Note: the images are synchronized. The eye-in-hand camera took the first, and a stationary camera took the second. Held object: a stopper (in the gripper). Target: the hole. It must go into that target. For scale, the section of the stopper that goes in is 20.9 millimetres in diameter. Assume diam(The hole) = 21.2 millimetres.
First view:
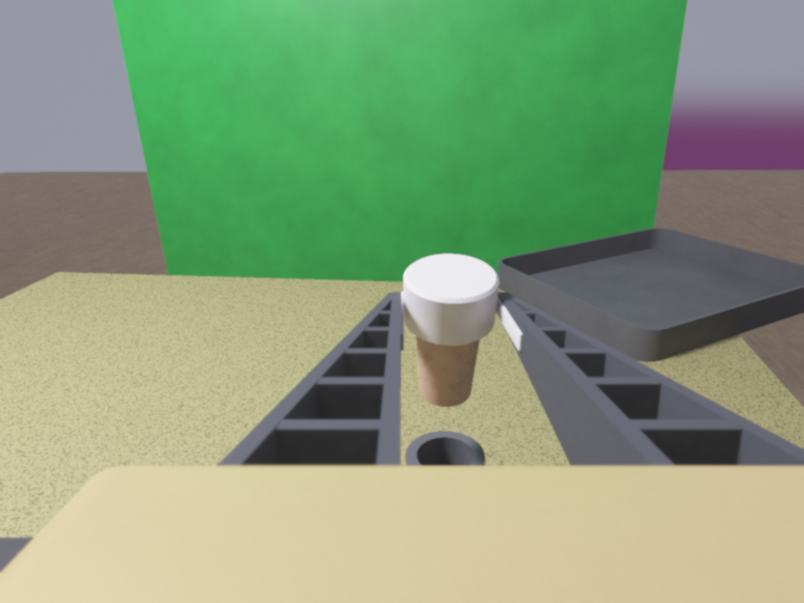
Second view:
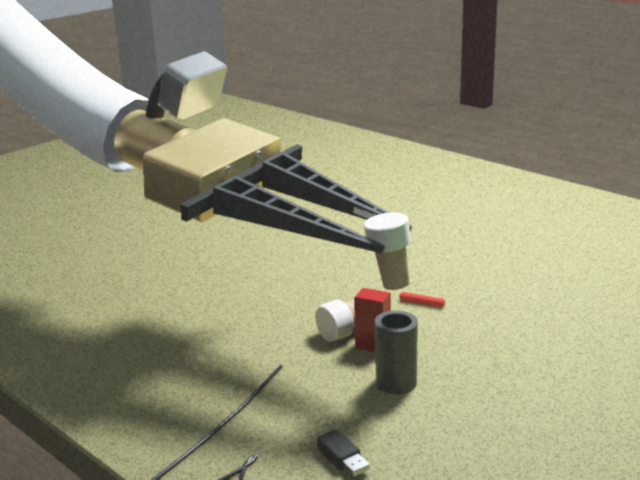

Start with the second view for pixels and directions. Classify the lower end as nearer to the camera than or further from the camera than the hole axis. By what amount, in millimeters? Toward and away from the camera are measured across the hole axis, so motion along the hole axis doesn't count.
0 mm
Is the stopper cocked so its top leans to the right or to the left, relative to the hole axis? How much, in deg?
9° left
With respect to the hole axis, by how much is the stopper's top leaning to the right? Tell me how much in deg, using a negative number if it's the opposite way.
-9
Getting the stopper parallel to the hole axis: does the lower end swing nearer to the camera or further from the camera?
Further
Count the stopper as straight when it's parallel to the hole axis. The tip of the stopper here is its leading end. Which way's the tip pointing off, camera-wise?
Toward the camera.
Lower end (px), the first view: (445, 389)
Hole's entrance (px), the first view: (445, 454)
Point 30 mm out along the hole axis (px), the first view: (445, 384)
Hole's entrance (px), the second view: (396, 321)
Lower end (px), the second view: (396, 284)
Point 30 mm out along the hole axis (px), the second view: (396, 282)
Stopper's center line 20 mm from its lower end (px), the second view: (391, 257)
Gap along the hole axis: 28 mm
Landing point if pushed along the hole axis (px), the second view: (396, 321)
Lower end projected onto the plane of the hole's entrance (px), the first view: (445, 454)
